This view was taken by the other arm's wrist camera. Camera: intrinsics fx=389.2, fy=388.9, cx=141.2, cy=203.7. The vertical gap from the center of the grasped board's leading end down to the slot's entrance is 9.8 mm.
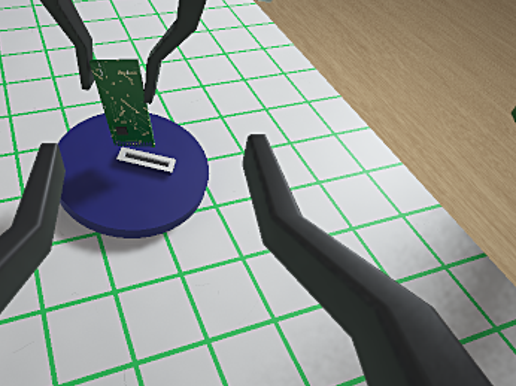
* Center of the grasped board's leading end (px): [134, 145]
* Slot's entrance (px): [146, 159]
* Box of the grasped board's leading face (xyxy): [114, 144, 155, 147]
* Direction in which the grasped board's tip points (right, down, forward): [0.17, 0.64, 0.75]
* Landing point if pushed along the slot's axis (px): [134, 156]
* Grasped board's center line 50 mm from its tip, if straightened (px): [138, 76]
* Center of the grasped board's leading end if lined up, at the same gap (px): [147, 148]

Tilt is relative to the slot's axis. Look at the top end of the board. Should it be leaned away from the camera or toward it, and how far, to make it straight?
Toward the camera, 4 degrees

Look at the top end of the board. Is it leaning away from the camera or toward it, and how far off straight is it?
Away from the camera, 4 degrees

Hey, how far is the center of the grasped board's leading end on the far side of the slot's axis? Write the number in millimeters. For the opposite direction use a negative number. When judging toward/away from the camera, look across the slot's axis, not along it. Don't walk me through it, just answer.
1.4

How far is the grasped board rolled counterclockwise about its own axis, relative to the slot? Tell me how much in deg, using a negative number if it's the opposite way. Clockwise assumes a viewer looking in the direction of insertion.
0

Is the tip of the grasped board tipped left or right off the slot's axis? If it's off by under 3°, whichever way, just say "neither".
Right

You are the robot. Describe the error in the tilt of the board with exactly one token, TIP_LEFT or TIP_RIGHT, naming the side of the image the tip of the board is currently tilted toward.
TIP_RIGHT

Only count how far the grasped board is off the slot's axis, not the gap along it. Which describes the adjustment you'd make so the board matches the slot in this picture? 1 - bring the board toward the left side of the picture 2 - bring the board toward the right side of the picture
2

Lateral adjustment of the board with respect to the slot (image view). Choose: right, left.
Right
